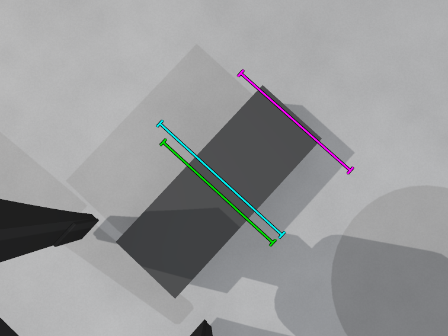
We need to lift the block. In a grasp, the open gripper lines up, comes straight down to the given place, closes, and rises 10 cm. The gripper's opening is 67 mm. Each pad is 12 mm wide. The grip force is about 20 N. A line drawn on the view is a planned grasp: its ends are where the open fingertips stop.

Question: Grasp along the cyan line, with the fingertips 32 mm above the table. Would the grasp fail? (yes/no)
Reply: yes
